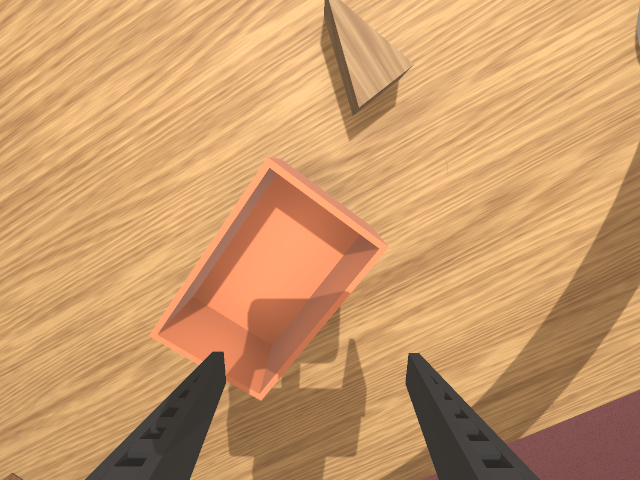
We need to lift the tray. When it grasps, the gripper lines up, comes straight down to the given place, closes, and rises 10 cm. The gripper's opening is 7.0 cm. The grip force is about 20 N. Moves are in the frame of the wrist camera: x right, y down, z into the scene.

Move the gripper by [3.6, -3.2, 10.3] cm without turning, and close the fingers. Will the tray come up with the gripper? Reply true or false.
true

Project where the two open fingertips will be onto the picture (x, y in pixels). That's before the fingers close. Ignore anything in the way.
[319, 261] and [413, 262]

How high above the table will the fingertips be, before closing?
1.7 cm

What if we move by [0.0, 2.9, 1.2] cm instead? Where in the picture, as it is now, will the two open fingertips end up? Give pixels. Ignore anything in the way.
[234, 422] and [398, 423]

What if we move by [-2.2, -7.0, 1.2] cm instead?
[182, 190] and [346, 192]
